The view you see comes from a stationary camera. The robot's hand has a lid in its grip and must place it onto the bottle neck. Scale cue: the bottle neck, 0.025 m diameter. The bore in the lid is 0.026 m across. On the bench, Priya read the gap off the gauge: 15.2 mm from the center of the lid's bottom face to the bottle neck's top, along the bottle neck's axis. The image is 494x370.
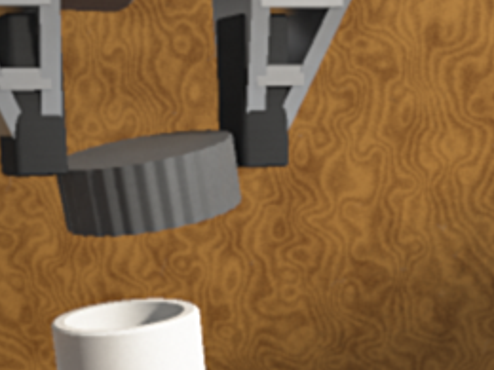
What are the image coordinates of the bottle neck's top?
[124, 314]

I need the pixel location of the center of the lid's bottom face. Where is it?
[153, 213]

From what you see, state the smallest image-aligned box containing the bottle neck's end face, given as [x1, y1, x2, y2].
[54, 299, 194, 331]

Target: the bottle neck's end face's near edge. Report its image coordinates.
[125, 330]

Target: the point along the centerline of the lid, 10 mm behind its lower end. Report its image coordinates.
[143, 155]

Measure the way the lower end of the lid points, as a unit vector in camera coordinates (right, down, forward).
[0.16, 0.91, 0.38]

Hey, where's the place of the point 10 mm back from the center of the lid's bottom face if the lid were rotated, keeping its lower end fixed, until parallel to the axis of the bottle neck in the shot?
[147, 154]

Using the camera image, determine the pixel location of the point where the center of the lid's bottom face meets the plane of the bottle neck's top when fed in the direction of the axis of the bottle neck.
[162, 300]

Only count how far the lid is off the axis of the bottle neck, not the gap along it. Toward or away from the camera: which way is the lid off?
Away from the camera

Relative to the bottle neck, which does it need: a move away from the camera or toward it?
toward

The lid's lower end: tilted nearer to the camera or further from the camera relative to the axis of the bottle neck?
further

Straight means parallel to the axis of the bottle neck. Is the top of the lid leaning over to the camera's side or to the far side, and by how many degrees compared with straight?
To the camera's side, 4 degrees.

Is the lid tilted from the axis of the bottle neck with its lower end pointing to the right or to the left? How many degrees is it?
right, 4°

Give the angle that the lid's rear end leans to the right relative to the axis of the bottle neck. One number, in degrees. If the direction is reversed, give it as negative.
-4

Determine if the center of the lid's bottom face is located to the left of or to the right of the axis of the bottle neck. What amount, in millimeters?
right, 7 mm

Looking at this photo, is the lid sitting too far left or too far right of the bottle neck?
It's sitting too far right.

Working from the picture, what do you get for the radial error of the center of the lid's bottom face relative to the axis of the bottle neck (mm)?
11 mm
